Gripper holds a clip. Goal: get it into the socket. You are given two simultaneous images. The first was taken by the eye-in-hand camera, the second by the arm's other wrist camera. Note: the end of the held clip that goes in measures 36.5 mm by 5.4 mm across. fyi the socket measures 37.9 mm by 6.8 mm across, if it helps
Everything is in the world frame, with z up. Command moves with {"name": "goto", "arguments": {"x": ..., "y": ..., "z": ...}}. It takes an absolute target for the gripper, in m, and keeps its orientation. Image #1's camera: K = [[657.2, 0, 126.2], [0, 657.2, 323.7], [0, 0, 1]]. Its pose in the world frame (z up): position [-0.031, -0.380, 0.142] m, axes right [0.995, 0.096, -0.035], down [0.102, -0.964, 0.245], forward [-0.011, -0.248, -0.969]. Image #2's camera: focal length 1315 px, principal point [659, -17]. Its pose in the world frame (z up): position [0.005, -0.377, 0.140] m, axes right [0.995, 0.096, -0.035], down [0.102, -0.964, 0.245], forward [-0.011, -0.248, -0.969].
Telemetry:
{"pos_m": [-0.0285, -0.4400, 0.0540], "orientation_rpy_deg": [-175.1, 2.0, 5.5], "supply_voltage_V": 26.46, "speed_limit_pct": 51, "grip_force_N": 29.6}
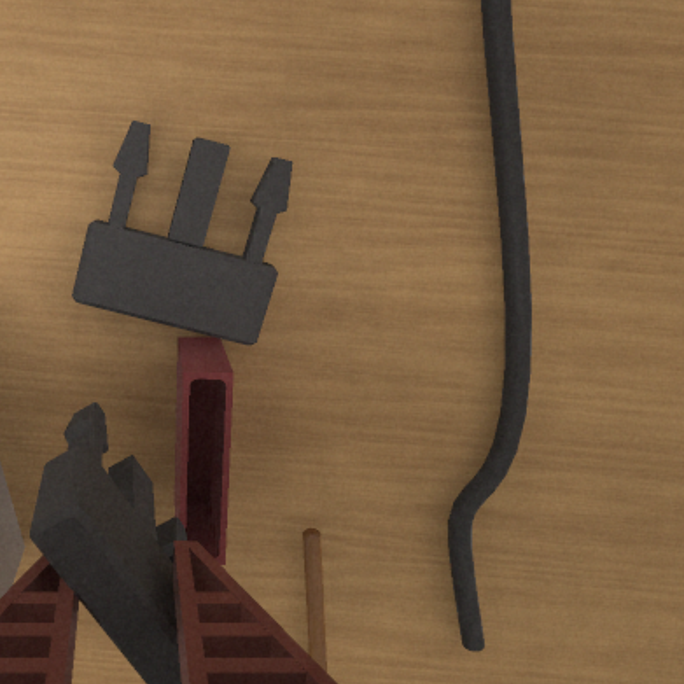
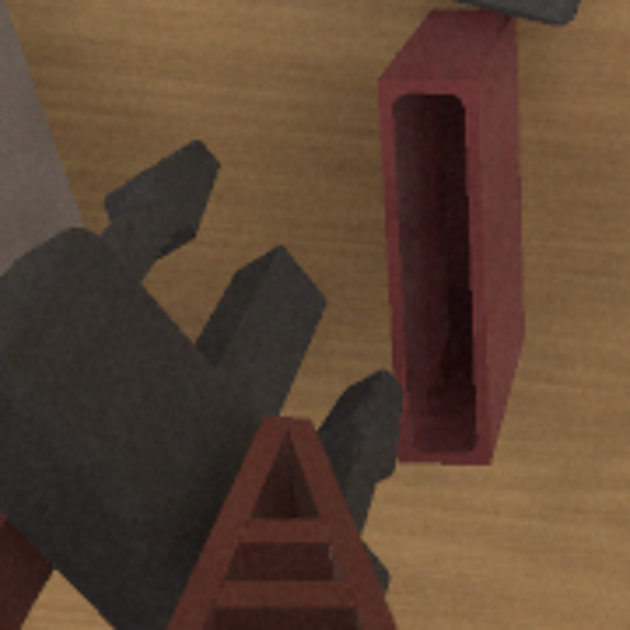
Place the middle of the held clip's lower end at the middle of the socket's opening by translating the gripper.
{"name": "goto", "arguments": {"x": -0.0143, "y": -0.4389, "z": 0.0523}}
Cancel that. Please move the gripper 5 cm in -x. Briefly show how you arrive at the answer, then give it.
Now at [-0.0285, -0.4400, 0.0540]
Move by [-0.0500, 0.0000, 0.0000]
x: -0.0285 - 0.0500 = -0.0785
y: -0.4400 + 0.0000 = -0.4400
z: 0.0540 + 0.0000 = 0.0540
Final answer: {"name": "goto", "arguments": {"x": -0.0785, "y": -0.4400, "z": 0.0540}}
